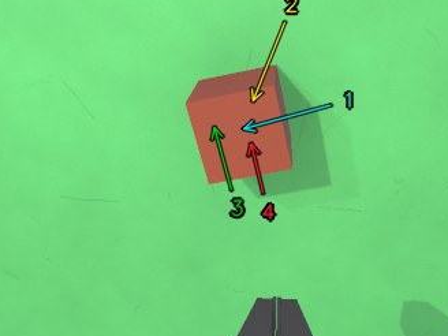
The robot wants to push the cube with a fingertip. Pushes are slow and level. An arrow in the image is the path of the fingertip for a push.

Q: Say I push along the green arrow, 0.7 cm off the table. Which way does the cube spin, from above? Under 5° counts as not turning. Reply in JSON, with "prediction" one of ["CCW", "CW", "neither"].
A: {"prediction": "CW"}
